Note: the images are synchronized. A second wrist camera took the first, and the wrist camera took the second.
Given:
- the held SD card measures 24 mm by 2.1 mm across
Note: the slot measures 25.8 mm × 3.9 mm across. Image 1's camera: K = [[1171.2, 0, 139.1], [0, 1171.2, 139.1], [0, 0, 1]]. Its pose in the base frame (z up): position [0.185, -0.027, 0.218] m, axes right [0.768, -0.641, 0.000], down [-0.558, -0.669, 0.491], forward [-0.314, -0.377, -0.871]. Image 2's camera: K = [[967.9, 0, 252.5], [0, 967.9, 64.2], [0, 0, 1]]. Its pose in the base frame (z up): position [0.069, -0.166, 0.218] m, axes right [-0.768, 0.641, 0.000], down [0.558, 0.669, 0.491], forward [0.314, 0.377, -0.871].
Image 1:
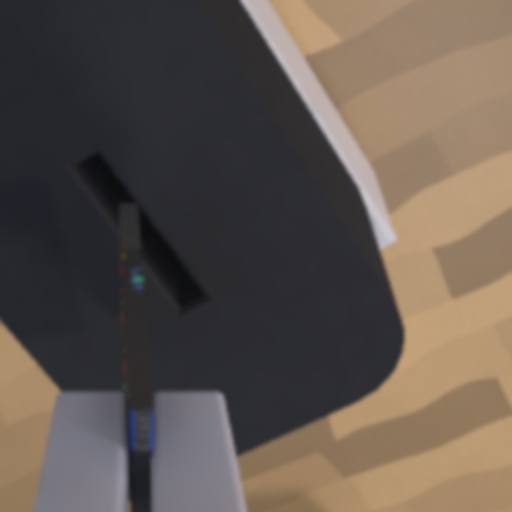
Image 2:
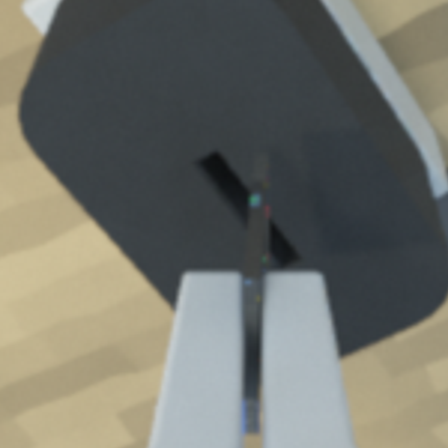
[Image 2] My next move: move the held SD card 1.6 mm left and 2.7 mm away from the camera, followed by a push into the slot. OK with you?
Not yet. Swing the held SD card's tail end 3 degrees right and 6 degrees away from the camera, pivoting on its leading end. Roll it 32 degrees counterclockwise, as seen from its tail end. Then make that move, and guide it straight in.
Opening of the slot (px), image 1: [141, 235]
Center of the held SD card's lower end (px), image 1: [128, 278]
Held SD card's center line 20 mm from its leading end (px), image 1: [136, 400]
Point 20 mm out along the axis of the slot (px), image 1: [141, 335]
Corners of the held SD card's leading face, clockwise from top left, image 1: [119, 202], [137, 202], [137, 346], [121, 347]
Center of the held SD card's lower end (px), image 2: [261, 221]
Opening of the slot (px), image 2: [251, 213]
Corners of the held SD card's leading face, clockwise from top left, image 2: [255, 152], [269, 152], [267, 285], [254, 285]
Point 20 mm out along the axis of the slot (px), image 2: [251, 301]
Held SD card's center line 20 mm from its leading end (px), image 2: [255, 301]
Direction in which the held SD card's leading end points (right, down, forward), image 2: [0.05, -0.39, 0.92]
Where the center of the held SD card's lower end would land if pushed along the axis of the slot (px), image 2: [261, 200]
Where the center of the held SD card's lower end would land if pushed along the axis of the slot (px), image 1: [129, 253]
